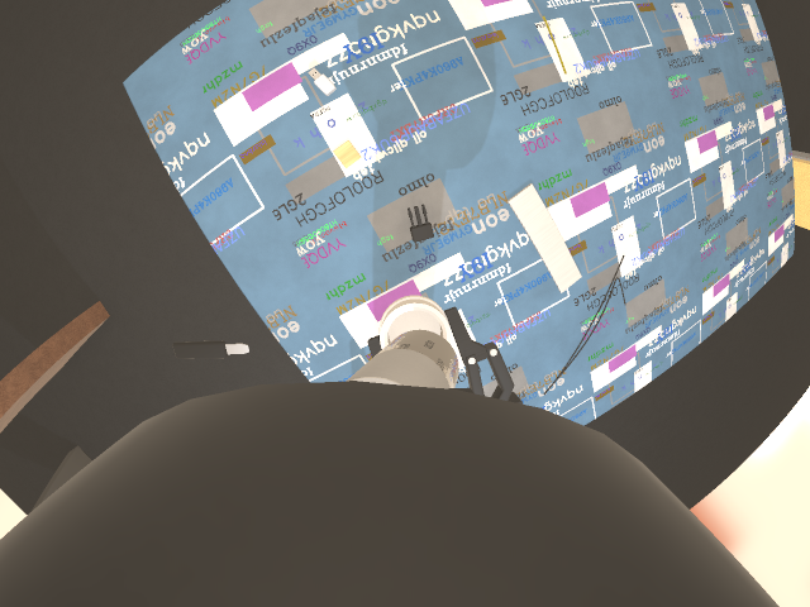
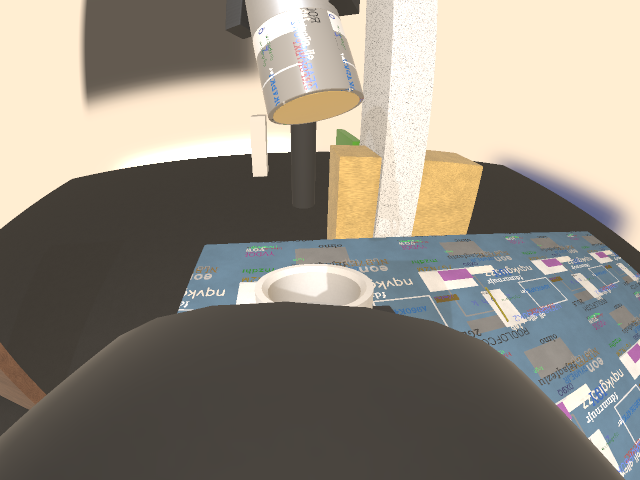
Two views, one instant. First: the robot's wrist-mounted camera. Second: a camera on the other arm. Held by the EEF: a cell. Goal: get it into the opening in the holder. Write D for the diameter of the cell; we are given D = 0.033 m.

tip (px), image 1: [420, 366]
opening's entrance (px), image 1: [415, 338]
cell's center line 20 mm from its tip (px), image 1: [410, 382]
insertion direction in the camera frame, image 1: [-0.02, -0.18, 0.98]
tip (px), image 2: [316, 109]
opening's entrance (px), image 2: [314, 284]
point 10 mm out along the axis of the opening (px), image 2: [313, 257]
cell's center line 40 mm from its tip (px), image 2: [293, 19]
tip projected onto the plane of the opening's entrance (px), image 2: [317, 280]
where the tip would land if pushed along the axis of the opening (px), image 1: [415, 332]

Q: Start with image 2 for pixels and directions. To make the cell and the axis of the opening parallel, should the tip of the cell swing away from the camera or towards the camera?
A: away

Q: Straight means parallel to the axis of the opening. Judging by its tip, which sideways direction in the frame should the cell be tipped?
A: Left

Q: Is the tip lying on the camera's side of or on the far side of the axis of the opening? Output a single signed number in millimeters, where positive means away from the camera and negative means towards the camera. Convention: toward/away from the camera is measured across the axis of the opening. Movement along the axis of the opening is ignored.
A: 3.3

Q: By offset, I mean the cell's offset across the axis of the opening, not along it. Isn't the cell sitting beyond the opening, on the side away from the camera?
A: Yes

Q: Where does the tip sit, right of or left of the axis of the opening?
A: right
